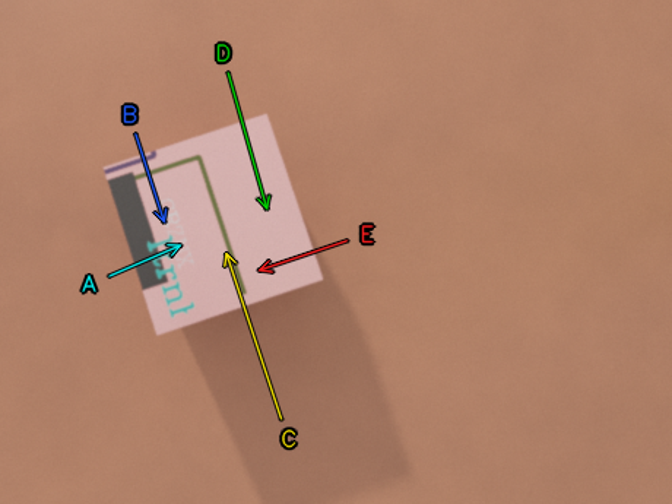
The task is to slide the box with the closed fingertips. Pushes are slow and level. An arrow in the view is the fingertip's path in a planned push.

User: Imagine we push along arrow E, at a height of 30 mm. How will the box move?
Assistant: It slides, and turns clockwise by about 15° (seen from above).

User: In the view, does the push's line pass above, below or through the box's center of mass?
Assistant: Below it

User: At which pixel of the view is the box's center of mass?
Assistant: (217, 228)

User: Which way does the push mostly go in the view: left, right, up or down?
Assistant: left
